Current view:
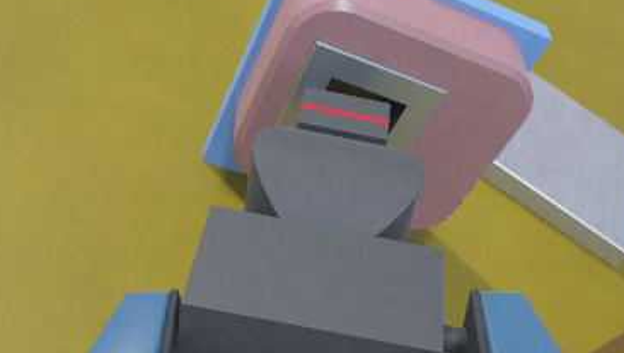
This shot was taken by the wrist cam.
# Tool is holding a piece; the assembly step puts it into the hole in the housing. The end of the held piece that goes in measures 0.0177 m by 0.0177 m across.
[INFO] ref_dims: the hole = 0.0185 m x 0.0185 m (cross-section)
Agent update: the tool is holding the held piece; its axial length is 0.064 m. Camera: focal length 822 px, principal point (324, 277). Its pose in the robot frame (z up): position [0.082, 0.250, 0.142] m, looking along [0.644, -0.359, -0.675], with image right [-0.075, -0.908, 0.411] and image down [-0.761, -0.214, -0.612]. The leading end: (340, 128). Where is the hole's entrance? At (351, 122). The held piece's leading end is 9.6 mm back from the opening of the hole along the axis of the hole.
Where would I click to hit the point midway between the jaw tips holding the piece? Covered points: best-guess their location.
(324, 307)
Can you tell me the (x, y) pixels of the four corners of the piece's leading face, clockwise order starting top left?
(307, 87), (387, 103), (371, 167), (296, 152)
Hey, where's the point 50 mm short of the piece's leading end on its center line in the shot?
(314, 297)
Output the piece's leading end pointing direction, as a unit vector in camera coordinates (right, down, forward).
[0.10, -0.70, 0.71]
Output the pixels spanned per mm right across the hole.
4.4
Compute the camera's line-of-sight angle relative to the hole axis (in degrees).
38°
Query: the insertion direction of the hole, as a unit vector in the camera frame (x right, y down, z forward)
[-0.01, -0.75, 0.67]
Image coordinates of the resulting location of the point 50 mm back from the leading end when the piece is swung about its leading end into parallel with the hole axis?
(348, 309)
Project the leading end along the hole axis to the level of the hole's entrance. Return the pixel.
(339, 101)
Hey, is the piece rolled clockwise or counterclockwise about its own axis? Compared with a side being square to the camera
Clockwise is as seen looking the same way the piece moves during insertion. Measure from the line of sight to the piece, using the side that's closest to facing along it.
Clockwise
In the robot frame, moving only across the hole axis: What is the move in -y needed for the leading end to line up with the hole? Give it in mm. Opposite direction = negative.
+5.0
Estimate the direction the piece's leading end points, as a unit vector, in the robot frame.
[0.98, -0.20, 0.00]
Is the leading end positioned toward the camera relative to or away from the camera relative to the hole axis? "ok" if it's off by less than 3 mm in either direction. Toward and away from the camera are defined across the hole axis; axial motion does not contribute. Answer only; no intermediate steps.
Toward
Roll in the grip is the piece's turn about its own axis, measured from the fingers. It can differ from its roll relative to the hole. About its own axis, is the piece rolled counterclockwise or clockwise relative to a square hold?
Clockwise
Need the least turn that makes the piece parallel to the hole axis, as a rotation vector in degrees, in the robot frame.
[0, 0, 7]
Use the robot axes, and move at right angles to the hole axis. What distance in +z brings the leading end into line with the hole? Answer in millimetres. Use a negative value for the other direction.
-4.1
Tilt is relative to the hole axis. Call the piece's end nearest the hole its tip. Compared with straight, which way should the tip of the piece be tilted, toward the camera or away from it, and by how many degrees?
Toward the camera, 4°
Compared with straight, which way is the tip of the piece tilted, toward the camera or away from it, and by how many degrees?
Away from the camera, 4°
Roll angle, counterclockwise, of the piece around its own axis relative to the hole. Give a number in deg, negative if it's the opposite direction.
+15
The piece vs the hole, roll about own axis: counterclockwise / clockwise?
Counterclockwise
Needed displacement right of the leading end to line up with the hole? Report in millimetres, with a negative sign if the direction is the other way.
+2.5
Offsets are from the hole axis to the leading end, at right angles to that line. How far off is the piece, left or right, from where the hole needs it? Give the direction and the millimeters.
2.5 mm left
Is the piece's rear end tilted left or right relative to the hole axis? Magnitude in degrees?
Left, 6°
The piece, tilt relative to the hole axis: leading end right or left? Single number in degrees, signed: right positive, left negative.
+6
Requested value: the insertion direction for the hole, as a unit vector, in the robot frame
[1.00, -0.07, 0.00]
